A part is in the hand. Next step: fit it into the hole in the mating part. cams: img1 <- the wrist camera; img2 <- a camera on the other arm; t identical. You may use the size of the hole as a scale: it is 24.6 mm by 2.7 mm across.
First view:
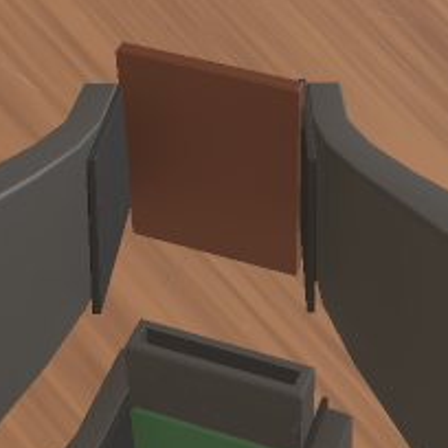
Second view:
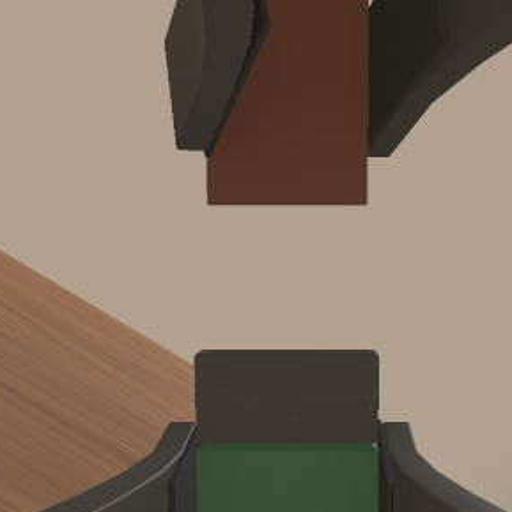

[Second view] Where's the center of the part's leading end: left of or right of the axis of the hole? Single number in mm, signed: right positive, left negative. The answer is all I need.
0.2
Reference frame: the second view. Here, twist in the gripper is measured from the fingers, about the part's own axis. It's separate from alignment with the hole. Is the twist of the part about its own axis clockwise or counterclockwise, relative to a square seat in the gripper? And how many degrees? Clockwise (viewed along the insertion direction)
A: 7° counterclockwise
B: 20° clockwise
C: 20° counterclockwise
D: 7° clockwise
B
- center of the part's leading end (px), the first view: (215, 250)
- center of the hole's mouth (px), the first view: (218, 356)
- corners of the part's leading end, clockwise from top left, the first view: (139, 224), (301, 266), (296, 277), (132, 234)
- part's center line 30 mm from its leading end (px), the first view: (208, 78)
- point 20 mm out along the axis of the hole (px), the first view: (215, 260)
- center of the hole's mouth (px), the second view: (287, 351)
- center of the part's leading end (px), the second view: (287, 205)
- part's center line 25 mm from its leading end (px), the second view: (286, 31)
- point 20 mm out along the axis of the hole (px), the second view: (286, 219)
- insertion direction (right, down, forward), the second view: [0.00, 0.99, 0.17]
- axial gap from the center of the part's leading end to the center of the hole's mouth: 22.1 mm
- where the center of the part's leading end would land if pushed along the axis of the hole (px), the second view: (288, 351)
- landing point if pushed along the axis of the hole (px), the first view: (220, 356)
